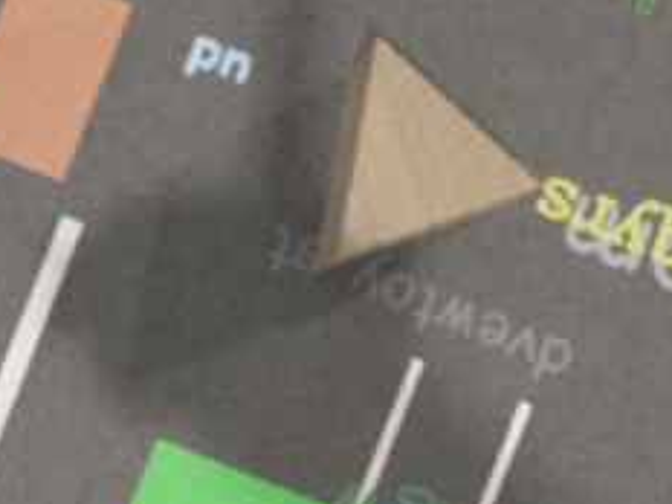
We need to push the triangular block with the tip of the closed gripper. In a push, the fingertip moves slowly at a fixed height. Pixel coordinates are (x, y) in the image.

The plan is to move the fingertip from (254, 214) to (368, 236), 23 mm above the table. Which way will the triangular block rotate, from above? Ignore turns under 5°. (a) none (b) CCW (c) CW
b
